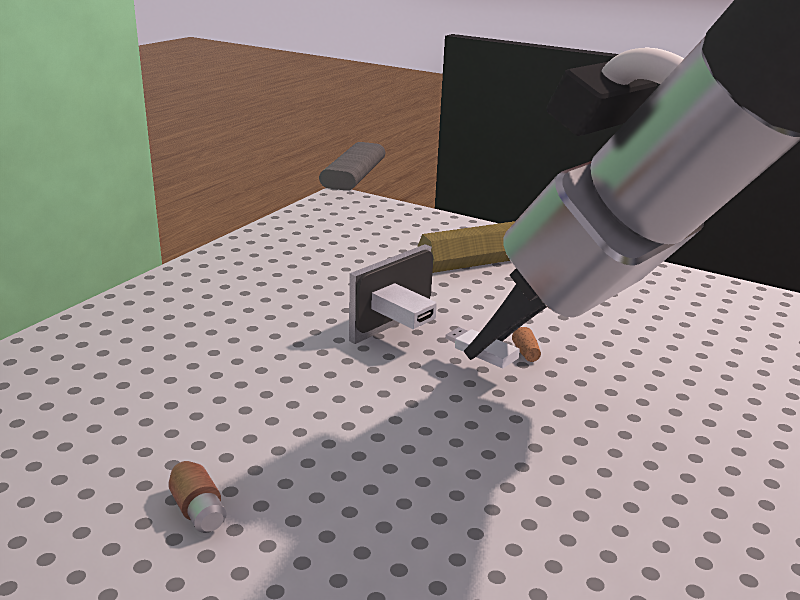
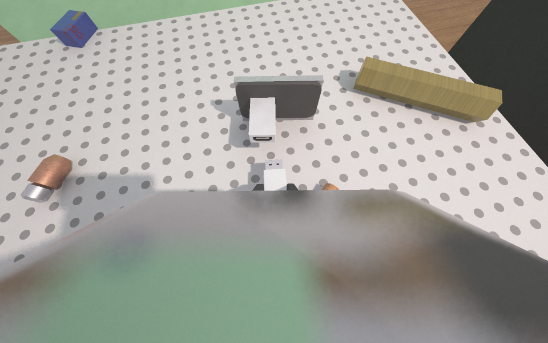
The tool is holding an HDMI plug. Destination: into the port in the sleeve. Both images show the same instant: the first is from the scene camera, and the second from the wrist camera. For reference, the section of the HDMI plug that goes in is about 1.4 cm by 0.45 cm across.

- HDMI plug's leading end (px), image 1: (451, 333)
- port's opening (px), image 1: (425, 316)
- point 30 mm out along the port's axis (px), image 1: (461, 333)
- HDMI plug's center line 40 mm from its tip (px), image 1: (503, 355)
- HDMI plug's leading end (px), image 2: (273, 161)
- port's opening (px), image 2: (262, 138)
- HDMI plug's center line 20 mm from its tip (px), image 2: (275, 183)
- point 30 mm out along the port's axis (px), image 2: (262, 172)
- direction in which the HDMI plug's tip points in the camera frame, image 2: [-0.05, -0.91, 0.42]
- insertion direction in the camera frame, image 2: [-0.01, -0.92, 0.40]
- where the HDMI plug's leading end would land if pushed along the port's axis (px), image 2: (273, 145)
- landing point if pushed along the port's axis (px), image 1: (433, 325)
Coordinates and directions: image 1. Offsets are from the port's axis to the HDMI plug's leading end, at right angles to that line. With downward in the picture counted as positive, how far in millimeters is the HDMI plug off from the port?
+3 mm
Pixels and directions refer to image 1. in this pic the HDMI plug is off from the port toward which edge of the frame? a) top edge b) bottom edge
b
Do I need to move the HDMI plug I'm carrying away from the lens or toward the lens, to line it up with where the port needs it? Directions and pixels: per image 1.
I need to move it toward the lens.
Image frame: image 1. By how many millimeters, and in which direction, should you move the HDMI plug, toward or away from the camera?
13 mm toward the camera
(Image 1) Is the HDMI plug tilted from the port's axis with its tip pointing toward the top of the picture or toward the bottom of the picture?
down
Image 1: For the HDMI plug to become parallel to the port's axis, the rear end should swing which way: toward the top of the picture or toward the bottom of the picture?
down
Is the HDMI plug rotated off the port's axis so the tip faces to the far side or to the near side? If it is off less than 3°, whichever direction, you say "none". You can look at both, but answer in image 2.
none
